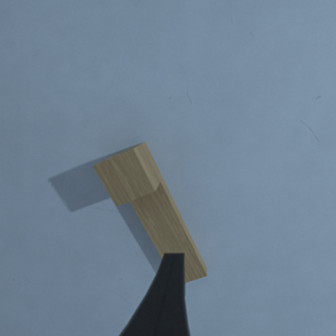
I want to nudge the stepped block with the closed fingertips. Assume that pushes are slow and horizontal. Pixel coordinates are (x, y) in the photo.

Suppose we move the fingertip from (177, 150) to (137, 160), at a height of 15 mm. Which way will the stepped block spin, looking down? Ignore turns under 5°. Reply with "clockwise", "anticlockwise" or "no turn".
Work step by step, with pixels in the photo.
In the photo, it goes mostly left.
The center of mass is at (152, 207).
The push's line passes above the center of mass.
Pushing left, above the center of mass, turns it counterclockwise.
Answer: anticlockwise
